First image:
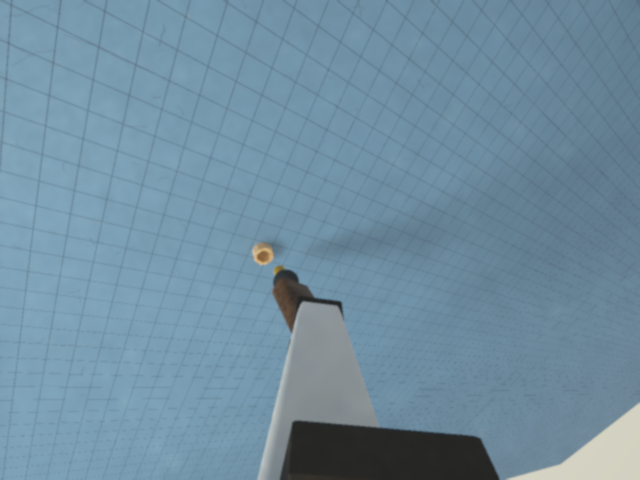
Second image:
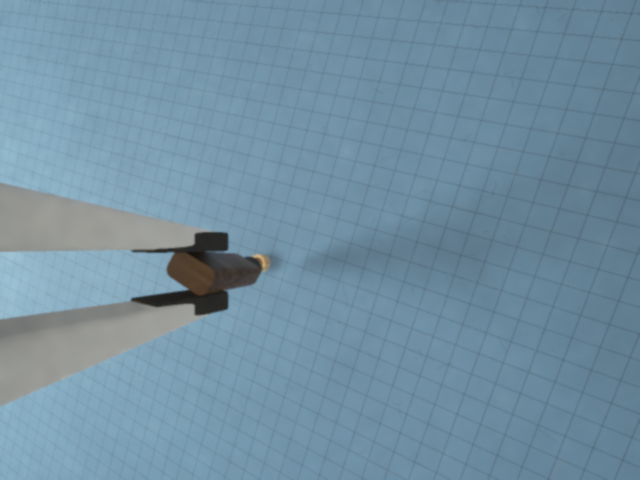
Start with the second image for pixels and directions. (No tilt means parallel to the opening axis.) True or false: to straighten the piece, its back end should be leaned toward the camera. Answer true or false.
false
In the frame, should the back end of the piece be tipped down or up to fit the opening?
down
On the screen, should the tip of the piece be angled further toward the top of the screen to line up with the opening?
Yes
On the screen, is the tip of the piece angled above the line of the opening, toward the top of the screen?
No
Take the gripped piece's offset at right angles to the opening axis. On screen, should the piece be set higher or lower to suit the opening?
higher
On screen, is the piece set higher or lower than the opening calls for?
lower
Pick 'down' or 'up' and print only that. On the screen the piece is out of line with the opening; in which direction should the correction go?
up
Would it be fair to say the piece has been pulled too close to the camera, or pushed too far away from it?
pulled
